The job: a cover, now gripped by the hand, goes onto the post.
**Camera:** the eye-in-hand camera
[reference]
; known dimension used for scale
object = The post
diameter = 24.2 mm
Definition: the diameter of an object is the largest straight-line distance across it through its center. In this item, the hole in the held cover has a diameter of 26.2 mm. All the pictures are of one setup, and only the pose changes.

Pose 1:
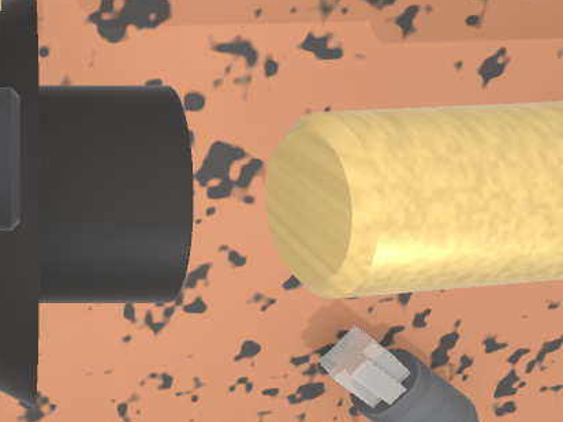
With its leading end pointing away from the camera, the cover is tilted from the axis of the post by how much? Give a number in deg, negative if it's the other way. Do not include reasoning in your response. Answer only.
-8.1

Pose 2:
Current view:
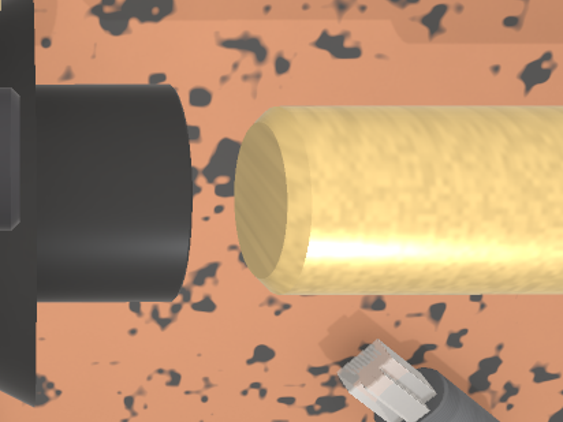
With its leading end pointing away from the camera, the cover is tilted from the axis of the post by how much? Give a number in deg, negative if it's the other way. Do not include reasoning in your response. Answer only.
-0.4

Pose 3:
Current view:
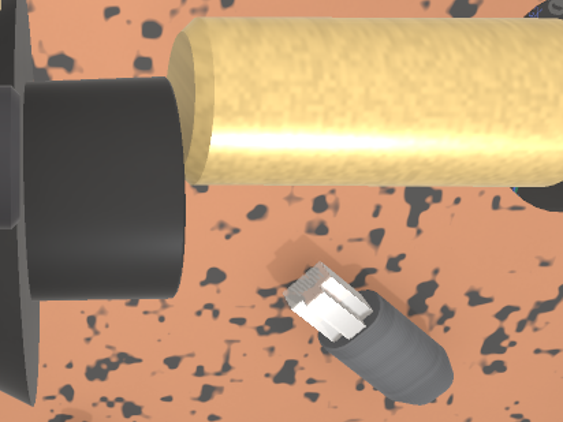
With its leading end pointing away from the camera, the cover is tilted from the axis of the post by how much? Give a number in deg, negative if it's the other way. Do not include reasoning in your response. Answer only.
-3.1

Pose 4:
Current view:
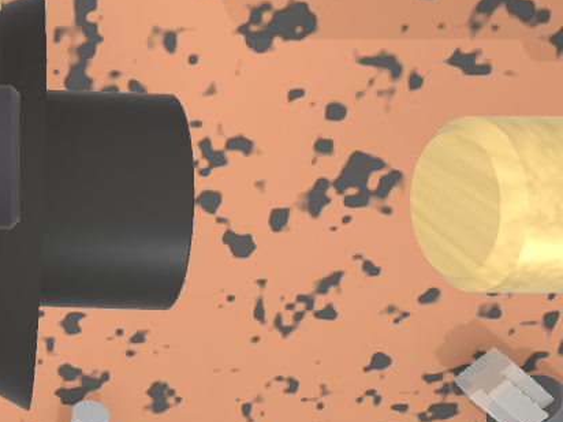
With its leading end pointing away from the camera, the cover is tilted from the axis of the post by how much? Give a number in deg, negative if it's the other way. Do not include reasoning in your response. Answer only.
0.9

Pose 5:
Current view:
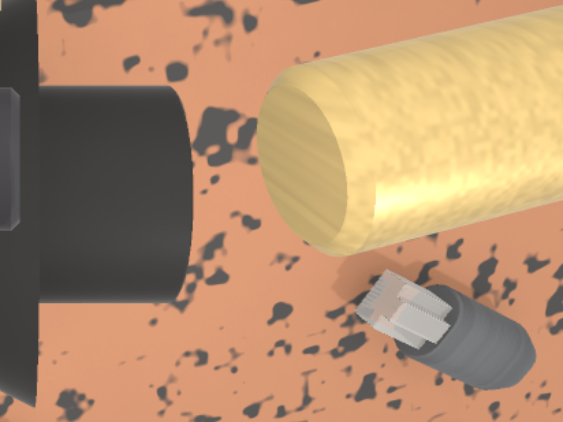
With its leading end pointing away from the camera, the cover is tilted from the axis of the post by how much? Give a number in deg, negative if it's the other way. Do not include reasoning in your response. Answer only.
-5.2

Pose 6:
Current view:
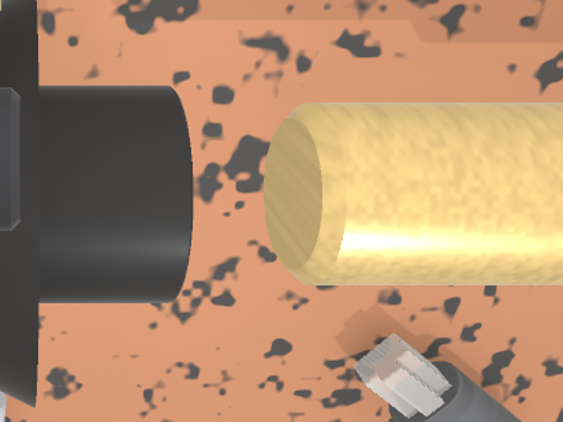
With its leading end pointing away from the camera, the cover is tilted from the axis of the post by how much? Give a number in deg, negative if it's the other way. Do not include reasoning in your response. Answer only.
0.0

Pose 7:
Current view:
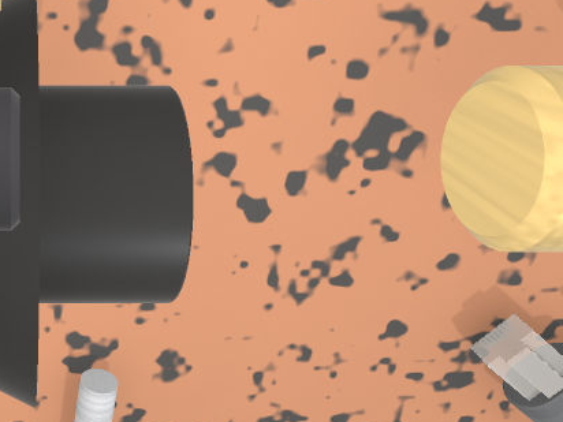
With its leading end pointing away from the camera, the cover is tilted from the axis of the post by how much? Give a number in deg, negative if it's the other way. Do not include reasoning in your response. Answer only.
0.0

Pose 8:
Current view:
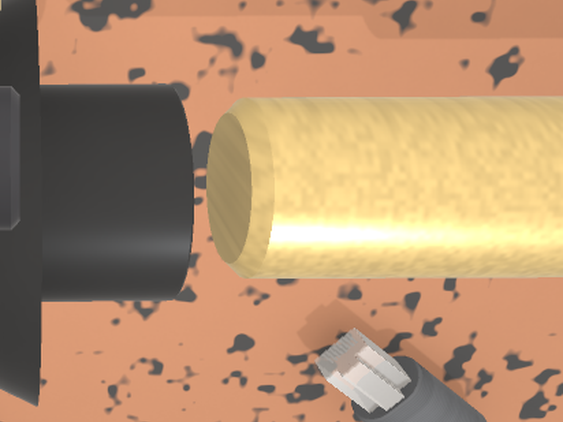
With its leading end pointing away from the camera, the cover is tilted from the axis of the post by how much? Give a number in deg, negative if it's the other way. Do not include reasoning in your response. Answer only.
0.1
